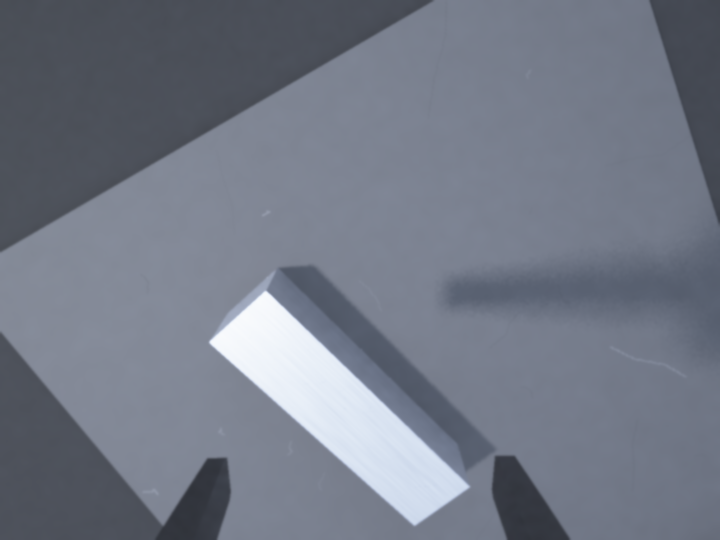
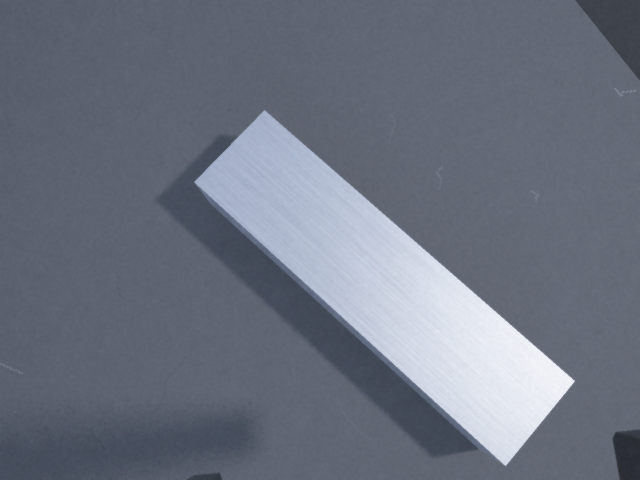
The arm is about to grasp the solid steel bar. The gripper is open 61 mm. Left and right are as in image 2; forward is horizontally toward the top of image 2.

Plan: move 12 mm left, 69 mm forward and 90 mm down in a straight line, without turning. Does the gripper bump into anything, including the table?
Yes.
